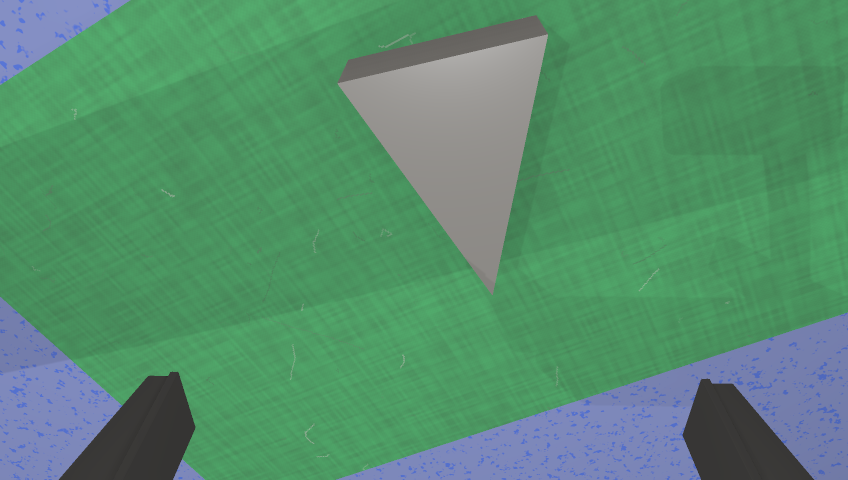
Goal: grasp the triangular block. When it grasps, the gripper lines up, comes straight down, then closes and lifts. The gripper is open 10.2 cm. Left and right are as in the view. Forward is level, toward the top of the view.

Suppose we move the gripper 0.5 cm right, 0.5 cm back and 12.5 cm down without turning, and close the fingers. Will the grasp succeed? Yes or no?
No

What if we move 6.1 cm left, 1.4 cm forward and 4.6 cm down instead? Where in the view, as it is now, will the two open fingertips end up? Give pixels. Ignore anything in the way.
[5, 225] and [397, 227]

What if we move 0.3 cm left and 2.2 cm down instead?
[207, 327] and [642, 332]

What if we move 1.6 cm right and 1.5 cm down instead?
[281, 350] and [738, 356]
